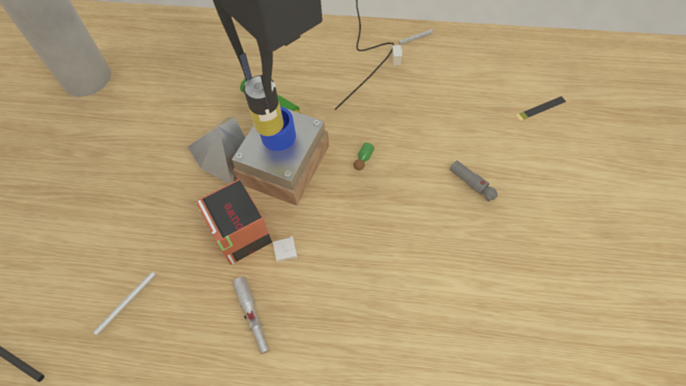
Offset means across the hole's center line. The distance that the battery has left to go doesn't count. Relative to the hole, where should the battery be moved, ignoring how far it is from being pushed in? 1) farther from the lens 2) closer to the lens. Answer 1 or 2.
1
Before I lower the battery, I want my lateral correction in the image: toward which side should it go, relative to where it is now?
The right.
